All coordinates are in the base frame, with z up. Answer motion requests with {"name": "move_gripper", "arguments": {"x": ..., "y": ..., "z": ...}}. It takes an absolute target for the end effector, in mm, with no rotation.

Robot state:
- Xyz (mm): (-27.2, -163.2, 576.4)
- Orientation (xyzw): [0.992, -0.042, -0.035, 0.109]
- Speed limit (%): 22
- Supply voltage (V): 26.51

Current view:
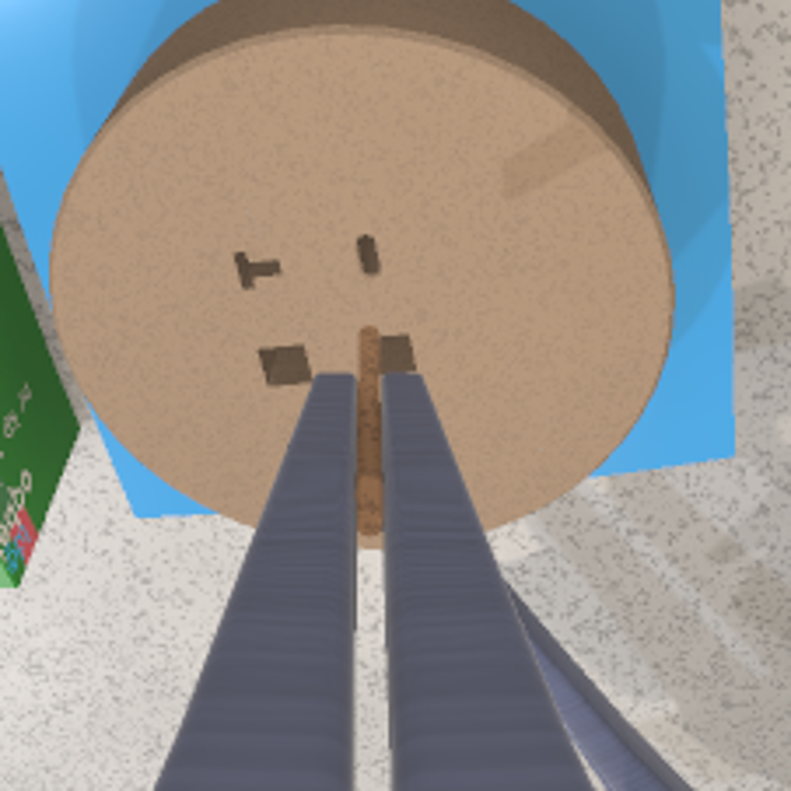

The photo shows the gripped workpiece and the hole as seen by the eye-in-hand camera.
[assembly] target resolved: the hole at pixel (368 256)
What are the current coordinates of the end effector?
(-27.2, -163.2, 576.4)

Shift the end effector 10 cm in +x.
{"name": "move_gripper", "arguments": {"x": 72.8, "y": -163.2, "z": 576.4}}
